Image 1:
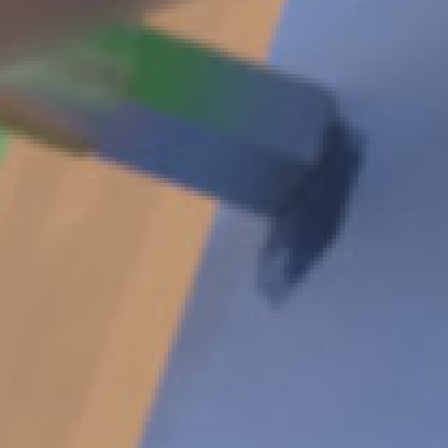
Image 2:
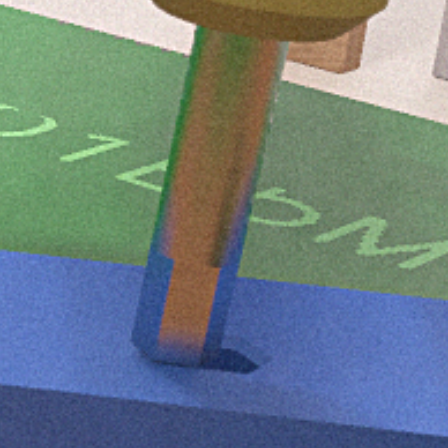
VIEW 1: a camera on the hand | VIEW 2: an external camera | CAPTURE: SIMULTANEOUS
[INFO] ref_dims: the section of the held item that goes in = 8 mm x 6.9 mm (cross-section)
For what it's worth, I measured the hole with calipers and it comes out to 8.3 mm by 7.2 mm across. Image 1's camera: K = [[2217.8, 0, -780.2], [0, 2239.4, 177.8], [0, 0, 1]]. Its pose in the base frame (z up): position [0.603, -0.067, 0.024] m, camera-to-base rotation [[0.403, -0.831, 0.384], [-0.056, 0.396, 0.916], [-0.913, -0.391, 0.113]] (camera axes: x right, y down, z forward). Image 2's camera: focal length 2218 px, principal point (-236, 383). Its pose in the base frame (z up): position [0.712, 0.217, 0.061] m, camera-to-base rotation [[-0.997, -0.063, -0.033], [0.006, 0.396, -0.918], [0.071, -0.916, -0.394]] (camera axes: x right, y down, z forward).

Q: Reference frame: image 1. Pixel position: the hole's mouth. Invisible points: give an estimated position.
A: (308, 213)
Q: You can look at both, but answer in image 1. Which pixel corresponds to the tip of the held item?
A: (301, 152)
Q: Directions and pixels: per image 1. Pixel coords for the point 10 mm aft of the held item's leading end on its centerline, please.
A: (107, 84)
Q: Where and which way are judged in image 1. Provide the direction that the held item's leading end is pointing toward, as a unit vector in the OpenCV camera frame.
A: [0.93, 0.34, -0.10]
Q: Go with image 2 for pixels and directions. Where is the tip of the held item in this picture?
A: (173, 353)
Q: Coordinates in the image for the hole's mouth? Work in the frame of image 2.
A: (216, 352)
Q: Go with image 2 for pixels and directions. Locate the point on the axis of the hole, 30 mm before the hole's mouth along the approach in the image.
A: (269, 30)
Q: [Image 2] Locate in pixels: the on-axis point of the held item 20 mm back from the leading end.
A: (219, 143)
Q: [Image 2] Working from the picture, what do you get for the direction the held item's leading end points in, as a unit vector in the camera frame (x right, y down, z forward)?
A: [-0.12, 0.91, 0.40]
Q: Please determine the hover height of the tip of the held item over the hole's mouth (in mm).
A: 0.3 mm
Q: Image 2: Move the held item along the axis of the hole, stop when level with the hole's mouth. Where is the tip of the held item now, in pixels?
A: (172, 356)
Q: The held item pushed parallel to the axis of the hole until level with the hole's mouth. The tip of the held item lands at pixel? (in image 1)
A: (308, 154)
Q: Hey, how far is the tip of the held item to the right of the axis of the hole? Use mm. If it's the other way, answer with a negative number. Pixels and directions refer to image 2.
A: -3.8
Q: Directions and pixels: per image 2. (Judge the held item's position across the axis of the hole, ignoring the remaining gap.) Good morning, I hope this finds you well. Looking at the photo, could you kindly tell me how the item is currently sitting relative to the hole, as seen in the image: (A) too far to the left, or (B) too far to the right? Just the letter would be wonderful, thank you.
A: A
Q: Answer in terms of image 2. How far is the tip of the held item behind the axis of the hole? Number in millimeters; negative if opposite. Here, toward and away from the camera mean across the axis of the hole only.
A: -2.8
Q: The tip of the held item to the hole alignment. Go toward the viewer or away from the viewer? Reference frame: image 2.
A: away
